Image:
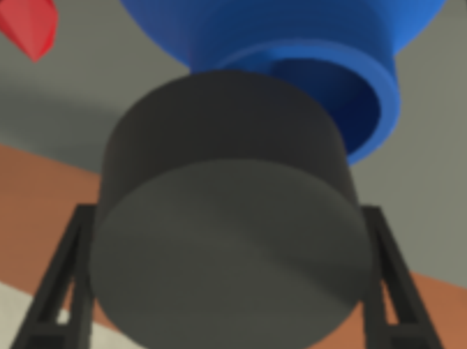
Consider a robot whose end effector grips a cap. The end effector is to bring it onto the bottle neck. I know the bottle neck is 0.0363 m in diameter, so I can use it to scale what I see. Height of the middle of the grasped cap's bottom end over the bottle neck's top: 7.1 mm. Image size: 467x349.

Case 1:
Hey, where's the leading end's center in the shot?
[225, 177]
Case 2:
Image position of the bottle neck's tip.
[293, 119]
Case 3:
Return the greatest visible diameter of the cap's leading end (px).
244 px
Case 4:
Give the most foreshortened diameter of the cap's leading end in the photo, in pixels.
198 px
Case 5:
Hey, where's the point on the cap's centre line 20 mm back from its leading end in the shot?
[230, 253]
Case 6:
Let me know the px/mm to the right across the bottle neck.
5.9
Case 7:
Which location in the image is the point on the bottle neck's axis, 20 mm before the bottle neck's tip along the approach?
[298, 217]
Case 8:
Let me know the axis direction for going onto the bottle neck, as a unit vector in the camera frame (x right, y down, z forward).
[0.00, -0.85, 0.53]
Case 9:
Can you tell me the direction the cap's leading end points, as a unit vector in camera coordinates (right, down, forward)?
[-0.06, -0.64, 0.77]
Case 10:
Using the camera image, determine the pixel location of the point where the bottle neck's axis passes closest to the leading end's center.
[295, 152]
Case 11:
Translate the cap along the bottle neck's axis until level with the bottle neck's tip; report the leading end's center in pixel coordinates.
[225, 145]
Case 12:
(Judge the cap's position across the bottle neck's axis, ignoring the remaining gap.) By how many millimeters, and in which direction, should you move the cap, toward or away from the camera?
6.8 mm toward the camera
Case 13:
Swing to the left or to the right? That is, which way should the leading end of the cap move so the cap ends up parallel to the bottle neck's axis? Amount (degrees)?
right, 4 deg
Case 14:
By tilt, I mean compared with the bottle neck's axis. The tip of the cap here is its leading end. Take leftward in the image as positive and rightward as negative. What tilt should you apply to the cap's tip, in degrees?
-4°
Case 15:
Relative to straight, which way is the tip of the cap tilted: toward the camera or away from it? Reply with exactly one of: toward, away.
away
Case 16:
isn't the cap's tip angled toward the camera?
no
